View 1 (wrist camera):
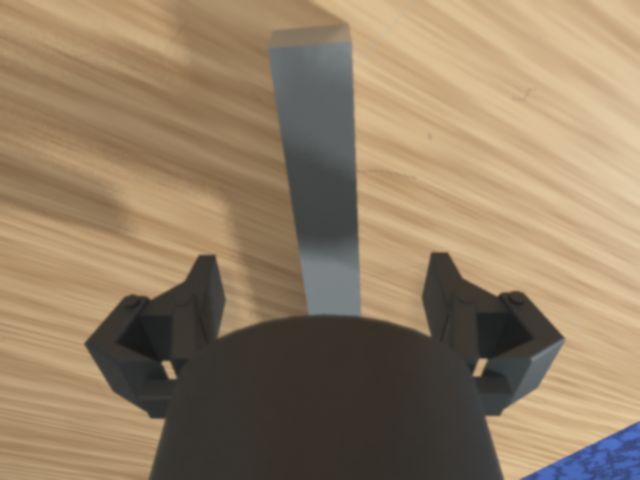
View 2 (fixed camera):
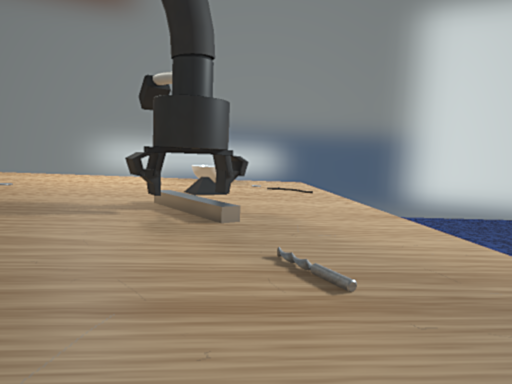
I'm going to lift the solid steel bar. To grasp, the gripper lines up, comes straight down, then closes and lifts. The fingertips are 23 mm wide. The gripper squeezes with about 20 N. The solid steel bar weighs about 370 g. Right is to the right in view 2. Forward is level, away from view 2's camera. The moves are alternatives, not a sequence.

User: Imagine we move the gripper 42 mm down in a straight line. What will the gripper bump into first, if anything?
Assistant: The table

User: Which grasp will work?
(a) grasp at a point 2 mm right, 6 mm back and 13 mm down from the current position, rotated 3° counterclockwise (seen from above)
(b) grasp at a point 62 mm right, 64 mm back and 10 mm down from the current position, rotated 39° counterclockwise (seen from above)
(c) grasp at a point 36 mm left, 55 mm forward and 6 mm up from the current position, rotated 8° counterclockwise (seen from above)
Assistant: (a)

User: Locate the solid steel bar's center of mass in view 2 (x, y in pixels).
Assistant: (191, 204)

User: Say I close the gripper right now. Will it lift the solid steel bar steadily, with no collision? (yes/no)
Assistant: no

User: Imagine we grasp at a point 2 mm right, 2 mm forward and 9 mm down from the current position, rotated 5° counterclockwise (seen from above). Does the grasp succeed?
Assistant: Yes

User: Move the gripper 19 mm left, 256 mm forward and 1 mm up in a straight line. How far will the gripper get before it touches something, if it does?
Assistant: All the way
